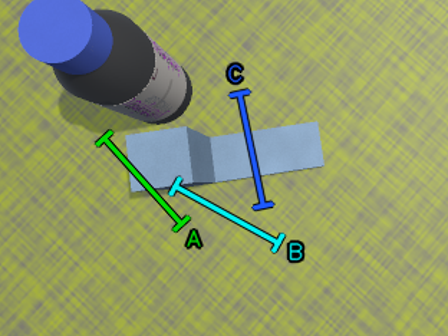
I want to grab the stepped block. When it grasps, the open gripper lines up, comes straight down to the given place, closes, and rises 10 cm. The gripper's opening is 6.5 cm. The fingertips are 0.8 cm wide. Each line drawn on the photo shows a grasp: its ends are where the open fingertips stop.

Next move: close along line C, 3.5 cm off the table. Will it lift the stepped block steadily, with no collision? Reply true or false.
false
